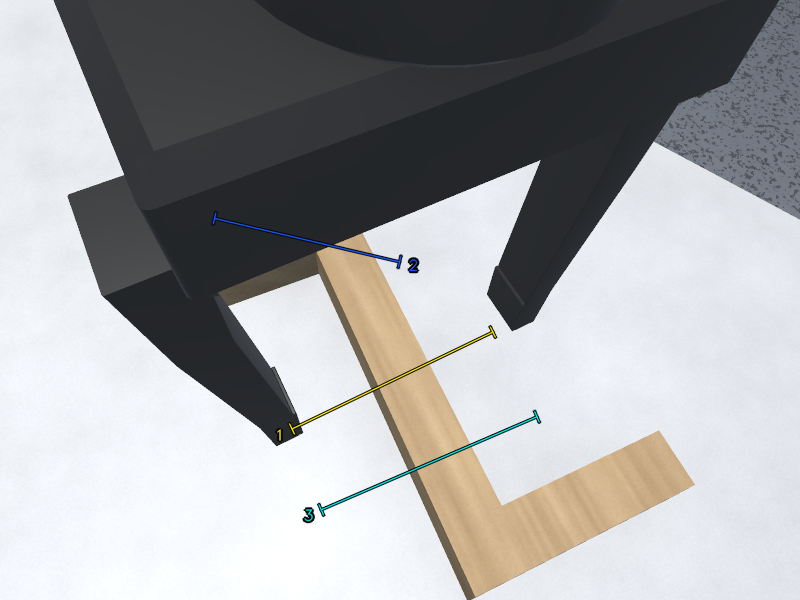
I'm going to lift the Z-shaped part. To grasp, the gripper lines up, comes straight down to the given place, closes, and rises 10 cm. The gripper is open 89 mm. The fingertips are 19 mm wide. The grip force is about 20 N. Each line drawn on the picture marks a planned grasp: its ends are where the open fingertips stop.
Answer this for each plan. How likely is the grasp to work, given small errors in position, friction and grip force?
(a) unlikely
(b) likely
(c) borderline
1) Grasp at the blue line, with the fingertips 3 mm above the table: a
